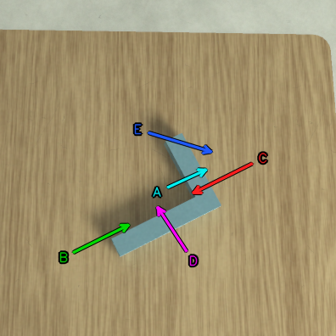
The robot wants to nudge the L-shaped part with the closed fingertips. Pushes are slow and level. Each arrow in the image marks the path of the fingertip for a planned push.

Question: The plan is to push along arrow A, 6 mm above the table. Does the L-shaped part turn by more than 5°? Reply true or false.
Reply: true
